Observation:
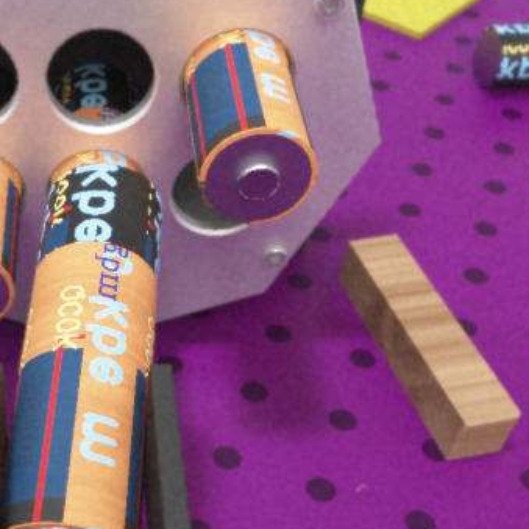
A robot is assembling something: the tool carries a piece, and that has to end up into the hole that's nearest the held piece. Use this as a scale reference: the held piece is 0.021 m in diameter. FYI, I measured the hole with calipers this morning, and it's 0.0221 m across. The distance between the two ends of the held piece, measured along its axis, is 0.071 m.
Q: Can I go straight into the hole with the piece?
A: No. Tilt the piece's back end 6 deg to the right and 6 deg toward the viewer, pivoting on its tip. Move the piece 6.4 mm toward the viewer. Then push it straight in.
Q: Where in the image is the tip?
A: (105, 205)
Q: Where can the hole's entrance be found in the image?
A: (100, 82)
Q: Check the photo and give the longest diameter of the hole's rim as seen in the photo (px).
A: 109 px
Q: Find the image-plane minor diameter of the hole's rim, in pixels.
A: 98 px
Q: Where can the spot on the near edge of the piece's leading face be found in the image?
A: (103, 161)
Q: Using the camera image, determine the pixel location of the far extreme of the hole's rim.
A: (101, 129)
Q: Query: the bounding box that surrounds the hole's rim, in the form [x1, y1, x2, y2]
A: [46, 31, 155, 129]
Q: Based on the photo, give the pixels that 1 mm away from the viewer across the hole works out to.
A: 4.5
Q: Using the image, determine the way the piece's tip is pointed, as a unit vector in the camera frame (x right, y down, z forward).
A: [0.10, -0.81, 0.57]
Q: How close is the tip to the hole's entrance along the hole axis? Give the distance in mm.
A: 31.6 mm
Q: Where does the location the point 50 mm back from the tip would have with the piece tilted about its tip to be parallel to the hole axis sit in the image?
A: (111, 416)
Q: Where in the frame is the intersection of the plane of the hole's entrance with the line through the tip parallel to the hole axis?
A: (102, 110)
